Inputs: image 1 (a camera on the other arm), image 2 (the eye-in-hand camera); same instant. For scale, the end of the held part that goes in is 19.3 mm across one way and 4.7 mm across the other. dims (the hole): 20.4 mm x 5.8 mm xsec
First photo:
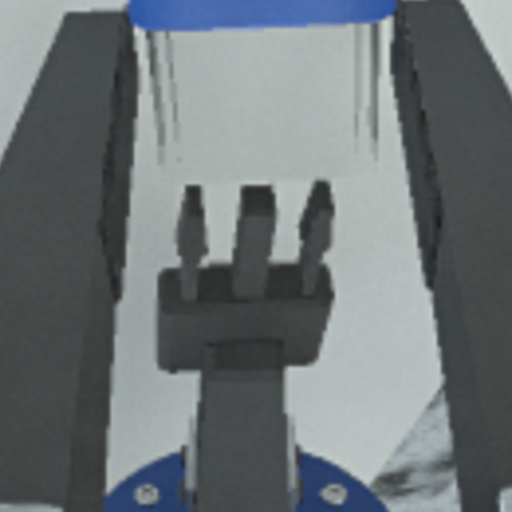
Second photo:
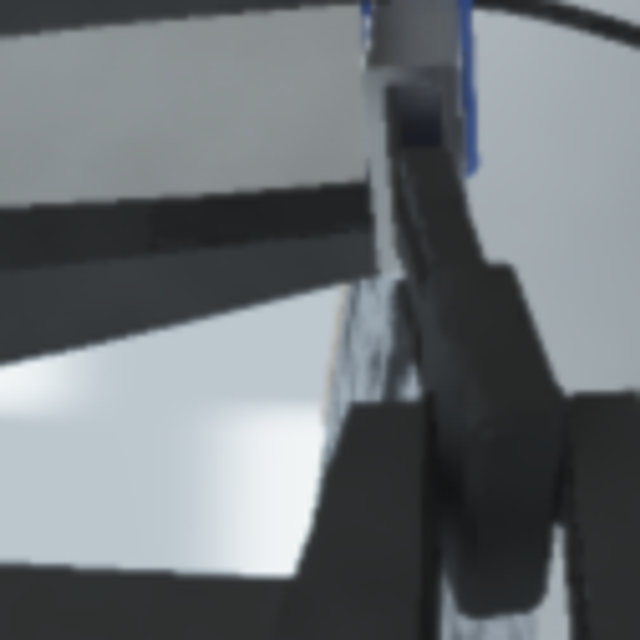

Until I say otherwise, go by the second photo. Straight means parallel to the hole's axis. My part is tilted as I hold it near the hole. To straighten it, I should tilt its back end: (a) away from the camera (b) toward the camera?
b

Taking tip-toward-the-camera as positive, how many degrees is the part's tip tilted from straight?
5.6 degrees

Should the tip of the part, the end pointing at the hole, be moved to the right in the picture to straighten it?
Yes

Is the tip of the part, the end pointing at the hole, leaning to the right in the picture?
No

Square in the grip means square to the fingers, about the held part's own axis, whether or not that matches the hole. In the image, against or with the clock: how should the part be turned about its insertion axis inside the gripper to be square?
against the clock

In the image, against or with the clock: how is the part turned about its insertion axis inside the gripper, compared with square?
with the clock

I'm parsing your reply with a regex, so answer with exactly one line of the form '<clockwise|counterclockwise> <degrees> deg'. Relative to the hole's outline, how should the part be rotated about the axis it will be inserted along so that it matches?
counterclockwise 5.4 deg

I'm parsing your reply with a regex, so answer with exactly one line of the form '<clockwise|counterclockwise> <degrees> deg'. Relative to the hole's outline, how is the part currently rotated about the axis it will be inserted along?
clockwise 5.4 deg

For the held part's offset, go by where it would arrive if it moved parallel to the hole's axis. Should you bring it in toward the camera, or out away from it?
In toward the camera

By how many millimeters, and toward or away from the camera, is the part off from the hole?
1.2 mm away from the camera.

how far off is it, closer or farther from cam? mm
farther, 1.2 mm
